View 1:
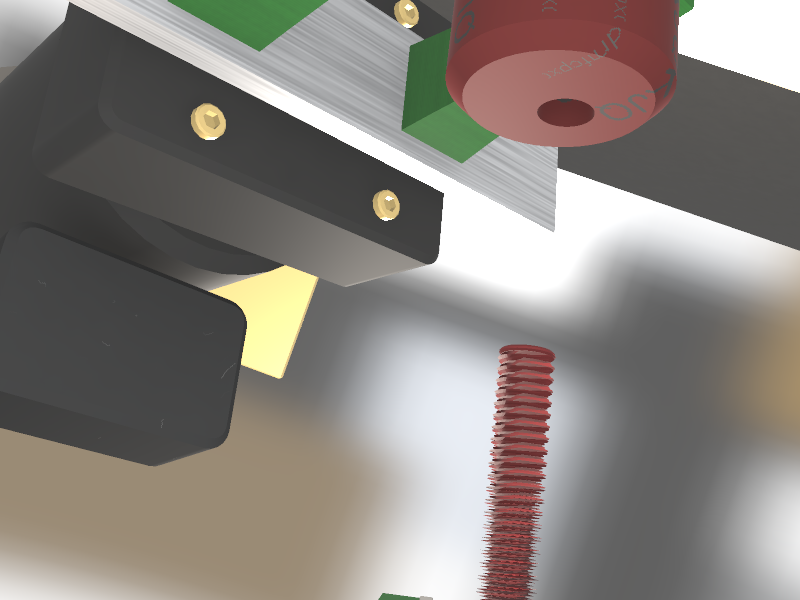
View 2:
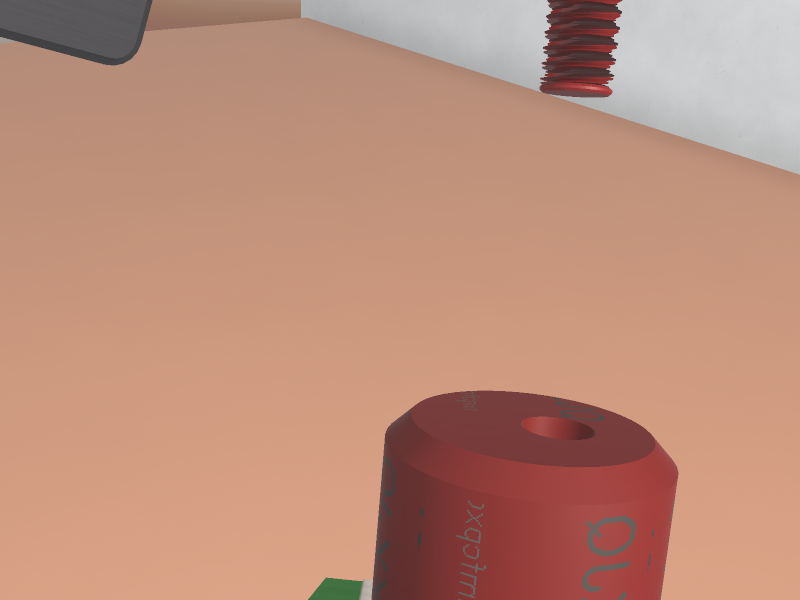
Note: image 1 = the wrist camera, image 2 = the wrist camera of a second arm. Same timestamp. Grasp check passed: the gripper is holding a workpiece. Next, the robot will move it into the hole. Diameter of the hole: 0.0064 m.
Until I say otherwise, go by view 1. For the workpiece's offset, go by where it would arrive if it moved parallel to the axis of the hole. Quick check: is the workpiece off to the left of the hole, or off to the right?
It's off to the left.
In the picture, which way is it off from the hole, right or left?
left
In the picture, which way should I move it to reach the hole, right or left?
right
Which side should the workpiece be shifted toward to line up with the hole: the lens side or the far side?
the far side
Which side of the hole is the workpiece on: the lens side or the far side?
the lens side
